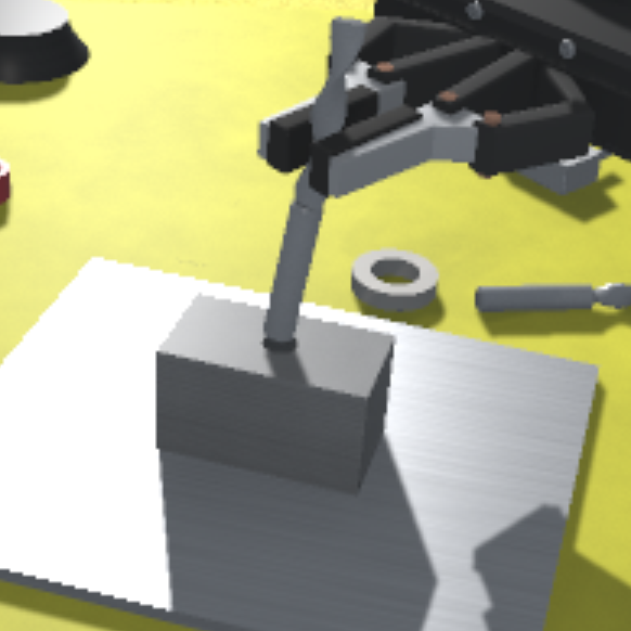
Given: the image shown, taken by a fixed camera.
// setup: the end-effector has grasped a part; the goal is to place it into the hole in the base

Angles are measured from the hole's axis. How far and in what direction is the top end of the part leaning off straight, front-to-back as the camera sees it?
3° away from the camera
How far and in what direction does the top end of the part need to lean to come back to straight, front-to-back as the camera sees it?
3° toward the camera
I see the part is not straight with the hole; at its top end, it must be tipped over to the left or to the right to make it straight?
It must be tipped to the left.
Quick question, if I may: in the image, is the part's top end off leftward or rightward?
It is off 8° rightward.
